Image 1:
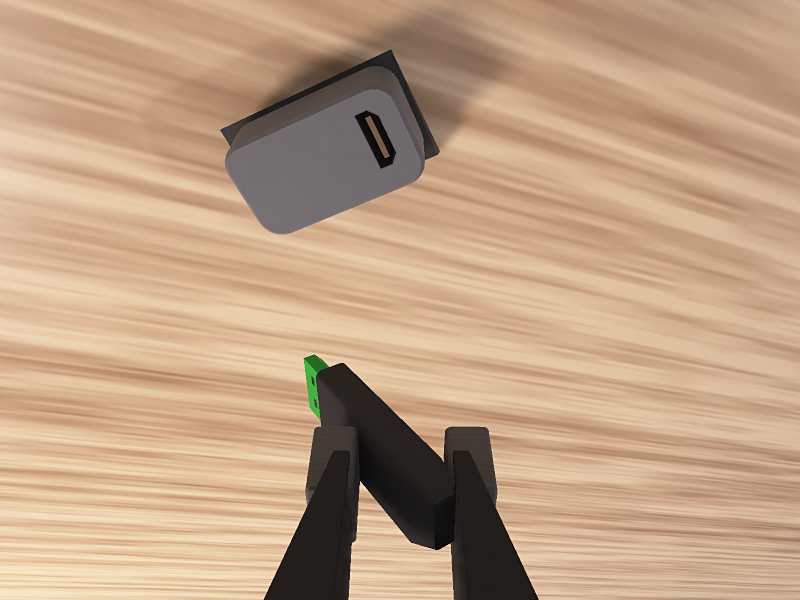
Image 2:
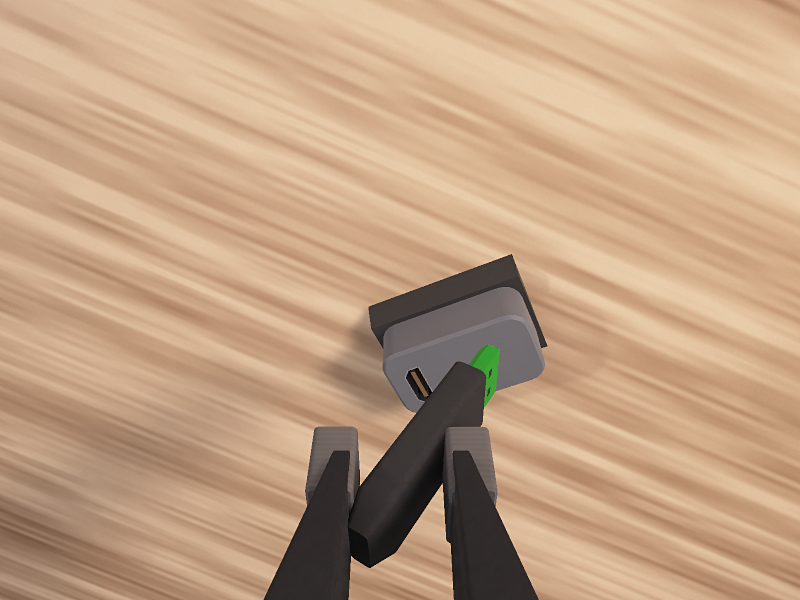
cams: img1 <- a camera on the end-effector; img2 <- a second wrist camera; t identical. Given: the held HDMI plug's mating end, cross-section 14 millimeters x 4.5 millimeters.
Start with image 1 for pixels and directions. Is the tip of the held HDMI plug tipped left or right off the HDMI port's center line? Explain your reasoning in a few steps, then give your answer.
Tip at (315, 379)
50 mm back along its center line: (442, 519)
If it were straight, that would be at (282, 581)
The difference has a component of 150.5 px right
At about 5.84 px/mm, that's 150.5 / 5.84 = 25.8 mm
Its rear end leans asin(25.8 / 50) = 31° that way, so its tip points left
Answer: left
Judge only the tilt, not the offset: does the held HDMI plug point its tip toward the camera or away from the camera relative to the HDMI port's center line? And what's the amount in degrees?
away, 13°
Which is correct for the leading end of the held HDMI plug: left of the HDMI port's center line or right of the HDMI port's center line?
left
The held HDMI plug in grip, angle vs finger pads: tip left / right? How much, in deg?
left, 33°
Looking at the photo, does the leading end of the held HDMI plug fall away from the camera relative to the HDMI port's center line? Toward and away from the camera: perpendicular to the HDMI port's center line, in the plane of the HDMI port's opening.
yes
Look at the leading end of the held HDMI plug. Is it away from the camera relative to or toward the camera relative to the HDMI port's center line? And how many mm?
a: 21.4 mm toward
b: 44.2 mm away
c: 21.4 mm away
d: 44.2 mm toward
b
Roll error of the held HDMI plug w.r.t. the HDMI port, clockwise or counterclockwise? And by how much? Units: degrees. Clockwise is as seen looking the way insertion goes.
clockwise, 24°
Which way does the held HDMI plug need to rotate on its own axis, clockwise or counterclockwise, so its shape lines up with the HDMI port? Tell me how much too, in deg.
counterclockwise, 24°
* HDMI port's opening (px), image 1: (377, 138)
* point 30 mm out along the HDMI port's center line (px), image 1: (373, 194)
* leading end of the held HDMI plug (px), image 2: (489, 366)
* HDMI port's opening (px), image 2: (419, 386)
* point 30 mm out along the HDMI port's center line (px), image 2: (422, 460)
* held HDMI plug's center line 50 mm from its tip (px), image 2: (361, 543)
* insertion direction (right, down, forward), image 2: [0.01, -0.58, 0.82]
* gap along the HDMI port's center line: 39.3 mm
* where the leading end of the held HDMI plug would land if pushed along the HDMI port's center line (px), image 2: (473, 271)
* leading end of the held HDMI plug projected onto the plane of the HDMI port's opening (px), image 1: (330, 284)
